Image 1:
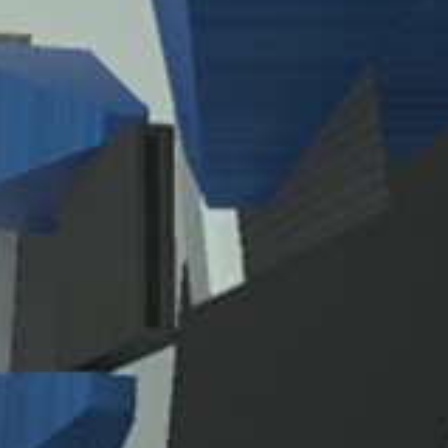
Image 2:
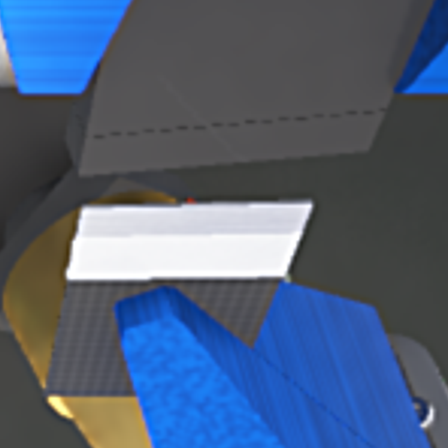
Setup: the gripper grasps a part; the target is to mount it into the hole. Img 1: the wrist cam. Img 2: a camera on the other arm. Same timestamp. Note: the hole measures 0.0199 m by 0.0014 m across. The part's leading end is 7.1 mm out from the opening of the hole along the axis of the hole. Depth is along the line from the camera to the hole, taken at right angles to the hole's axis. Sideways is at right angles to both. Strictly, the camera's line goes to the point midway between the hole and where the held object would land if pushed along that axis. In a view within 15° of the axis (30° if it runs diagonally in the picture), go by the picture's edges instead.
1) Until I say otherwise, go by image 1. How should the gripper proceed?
Twist the part 5° clockwise, as seen from its rear end. Then push it straight in.
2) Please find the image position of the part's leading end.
(184, 206)
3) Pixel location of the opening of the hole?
(154, 228)
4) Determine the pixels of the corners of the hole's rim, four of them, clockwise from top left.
(147, 134), (160, 135), (162, 326), (147, 325)
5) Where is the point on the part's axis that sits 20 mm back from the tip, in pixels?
(293, 130)
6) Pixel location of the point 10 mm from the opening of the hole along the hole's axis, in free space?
(197, 198)
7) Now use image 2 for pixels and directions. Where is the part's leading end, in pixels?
(195, 204)
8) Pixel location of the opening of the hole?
(211, 148)
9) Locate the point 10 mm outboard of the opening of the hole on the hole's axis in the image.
(188, 225)
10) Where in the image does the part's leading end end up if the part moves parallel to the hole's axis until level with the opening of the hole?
(213, 148)
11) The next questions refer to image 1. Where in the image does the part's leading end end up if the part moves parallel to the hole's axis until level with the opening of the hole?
(154, 227)
